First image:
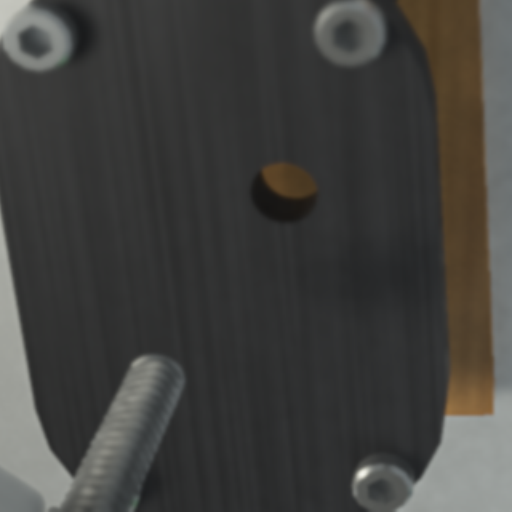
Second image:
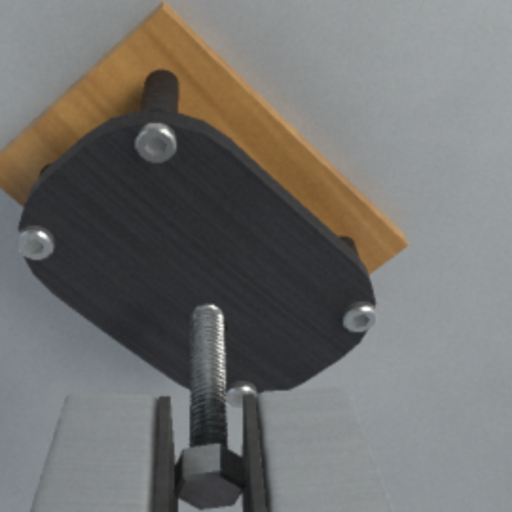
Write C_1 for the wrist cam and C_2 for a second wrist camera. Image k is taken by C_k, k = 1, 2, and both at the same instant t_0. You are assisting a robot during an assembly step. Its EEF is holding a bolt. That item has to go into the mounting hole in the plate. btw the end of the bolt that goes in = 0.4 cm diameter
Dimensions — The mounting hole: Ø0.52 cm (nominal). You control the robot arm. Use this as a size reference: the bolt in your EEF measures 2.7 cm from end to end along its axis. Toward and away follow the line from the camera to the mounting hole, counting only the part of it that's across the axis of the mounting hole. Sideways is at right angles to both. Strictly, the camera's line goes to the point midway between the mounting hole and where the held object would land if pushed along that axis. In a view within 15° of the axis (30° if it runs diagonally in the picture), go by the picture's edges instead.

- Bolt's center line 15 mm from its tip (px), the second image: (208, 404)
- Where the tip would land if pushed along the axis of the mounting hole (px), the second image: (206, 267)
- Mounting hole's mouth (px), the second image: (208, 327)
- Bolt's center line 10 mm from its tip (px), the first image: (104, 488)
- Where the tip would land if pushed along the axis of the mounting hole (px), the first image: (198, 290)

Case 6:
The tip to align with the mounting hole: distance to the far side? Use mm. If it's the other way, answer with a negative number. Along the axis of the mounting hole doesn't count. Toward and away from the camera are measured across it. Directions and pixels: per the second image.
11

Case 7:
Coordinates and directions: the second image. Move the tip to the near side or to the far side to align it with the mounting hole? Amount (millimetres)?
Far side, 11 mm
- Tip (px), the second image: (207, 315)
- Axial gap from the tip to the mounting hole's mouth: 10 mm
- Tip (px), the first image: (157, 376)
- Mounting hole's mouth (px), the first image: (284, 193)
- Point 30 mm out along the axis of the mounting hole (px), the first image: (154, 506)
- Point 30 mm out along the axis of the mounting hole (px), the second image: (213, 498)

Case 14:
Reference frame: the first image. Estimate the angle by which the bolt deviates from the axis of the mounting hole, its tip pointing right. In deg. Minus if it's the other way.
-0.3
